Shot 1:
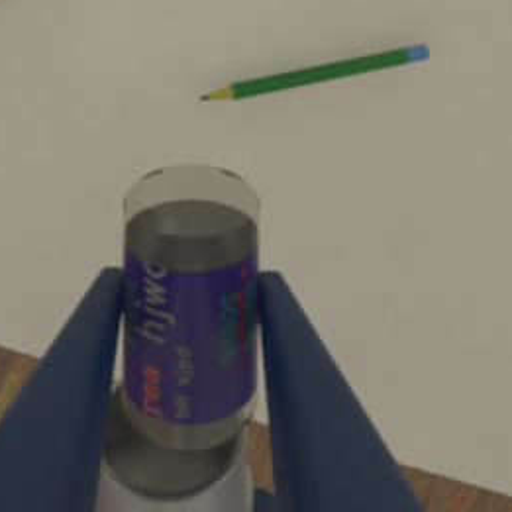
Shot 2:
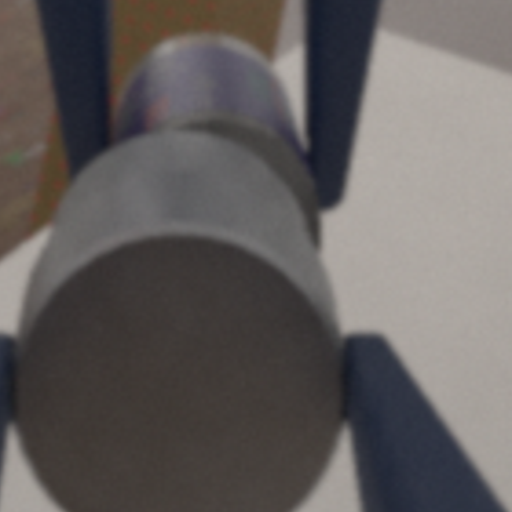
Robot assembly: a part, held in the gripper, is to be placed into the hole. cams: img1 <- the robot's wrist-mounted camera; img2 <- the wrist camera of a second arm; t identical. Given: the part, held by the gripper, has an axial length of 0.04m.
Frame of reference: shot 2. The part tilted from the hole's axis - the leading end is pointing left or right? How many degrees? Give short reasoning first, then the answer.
Leading end at [214, 239]
30 mm back along its center line: [206, 145]
If it were straight, that would be at [209, 122]
The difference has a component of 3.7 px left
At about 7.56 px/mm, that's 3.7 / 7.56 = 0.5 mm
Its tail end leans asin(0.5 / 30) = 1° that way, so its leading end points right
=> Right, 1°
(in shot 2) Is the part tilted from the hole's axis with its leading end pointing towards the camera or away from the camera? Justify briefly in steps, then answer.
Leading end at [214, 239]
30 mm back along its center line: [206, 145]
If it were straight, that would be at [209, 122]
The difference has a component of 22.7 px away from the camera
At about 7.51 px/mm, that's 22.7 / 7.51 = 3.0 mm
Its tail end leans asin(3.0 / 30) = 6° that way, so its leading end points towards the camera
=> Towards
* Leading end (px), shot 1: [190, 405]
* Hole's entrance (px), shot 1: [167, 424]
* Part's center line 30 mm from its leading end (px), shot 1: [191, 243]
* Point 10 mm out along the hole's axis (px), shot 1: [168, 375]
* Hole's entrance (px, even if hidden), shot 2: [178, 260]
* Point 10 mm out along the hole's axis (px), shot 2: [178, 215]
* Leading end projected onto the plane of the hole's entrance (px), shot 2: [215, 259]
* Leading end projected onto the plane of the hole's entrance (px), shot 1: [189, 426]
